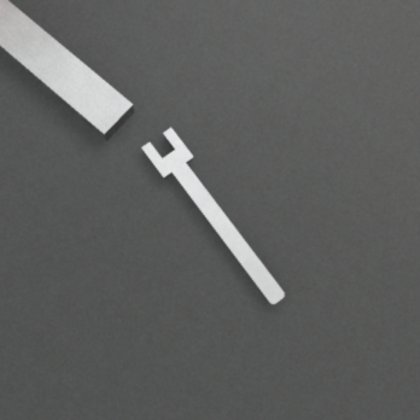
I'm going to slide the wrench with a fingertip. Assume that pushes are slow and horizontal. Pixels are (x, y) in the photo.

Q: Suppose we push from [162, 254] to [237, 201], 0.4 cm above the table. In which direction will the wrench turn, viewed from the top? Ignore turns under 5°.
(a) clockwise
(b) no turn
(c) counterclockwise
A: c
